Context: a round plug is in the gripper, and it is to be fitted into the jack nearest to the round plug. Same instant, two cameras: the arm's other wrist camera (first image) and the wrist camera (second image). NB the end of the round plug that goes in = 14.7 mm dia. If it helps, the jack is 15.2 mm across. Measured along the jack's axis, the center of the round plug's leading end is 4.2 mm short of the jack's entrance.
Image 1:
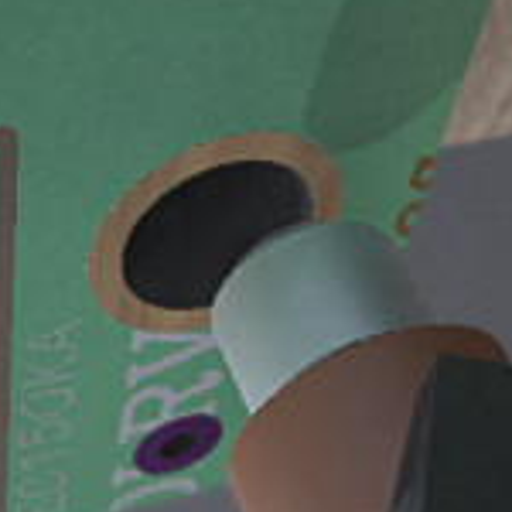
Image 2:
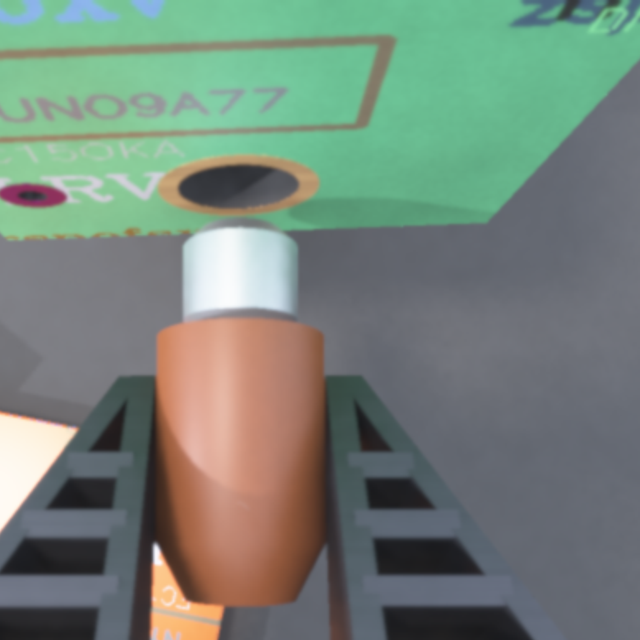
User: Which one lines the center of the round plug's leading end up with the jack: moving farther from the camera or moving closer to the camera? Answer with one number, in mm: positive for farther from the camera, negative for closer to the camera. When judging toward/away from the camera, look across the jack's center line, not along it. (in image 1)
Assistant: -2.0

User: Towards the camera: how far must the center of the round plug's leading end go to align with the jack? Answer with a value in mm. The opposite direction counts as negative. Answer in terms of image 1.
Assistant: 2.0

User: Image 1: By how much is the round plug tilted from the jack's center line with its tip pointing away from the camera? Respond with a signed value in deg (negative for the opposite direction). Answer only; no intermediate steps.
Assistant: 0

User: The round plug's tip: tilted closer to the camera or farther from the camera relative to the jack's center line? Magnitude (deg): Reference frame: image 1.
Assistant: 0°

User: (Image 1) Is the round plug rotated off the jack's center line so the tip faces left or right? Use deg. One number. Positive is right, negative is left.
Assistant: 3

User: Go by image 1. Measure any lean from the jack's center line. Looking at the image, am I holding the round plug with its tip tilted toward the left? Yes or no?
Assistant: No

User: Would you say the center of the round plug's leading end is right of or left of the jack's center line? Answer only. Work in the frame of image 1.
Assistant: right

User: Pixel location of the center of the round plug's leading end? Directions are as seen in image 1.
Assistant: (295, 269)

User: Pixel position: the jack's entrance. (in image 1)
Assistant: (219, 238)

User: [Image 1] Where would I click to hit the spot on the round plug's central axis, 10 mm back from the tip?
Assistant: (348, 377)

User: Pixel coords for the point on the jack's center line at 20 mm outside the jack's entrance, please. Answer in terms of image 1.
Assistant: (337, 452)

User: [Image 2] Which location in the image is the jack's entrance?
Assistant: (238, 188)

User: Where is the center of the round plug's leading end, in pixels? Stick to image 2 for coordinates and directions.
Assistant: (240, 232)

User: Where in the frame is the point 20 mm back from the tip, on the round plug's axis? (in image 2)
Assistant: (240, 384)

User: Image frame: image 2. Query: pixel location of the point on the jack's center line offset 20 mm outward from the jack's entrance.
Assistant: (243, 347)

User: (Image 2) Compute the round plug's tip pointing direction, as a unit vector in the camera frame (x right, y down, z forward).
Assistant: [0.00, -1.00, 0.10]

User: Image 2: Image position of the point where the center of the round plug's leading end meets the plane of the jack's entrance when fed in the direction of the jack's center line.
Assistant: (239, 200)

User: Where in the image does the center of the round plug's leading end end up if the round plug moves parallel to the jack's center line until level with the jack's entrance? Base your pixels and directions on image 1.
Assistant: (271, 227)

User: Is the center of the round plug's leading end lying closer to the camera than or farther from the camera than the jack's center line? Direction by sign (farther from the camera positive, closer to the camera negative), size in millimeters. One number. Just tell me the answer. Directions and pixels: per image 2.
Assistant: 4.3

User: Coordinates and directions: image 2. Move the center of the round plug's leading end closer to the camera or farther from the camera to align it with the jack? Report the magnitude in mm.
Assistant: 4.3 mm closer
